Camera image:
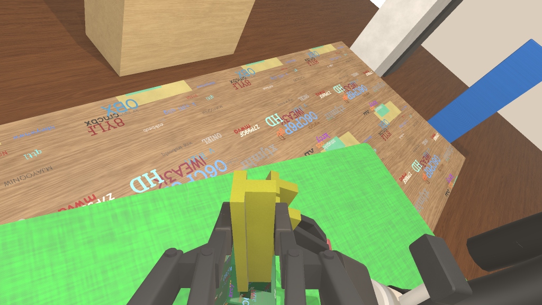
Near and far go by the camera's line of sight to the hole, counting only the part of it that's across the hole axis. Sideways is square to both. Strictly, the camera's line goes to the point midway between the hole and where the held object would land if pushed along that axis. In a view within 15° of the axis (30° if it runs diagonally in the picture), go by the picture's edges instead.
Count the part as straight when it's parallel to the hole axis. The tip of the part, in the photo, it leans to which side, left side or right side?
right

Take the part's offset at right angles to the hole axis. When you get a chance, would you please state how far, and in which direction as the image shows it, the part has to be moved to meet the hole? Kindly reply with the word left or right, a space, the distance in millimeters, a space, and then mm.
right 3.8 mm
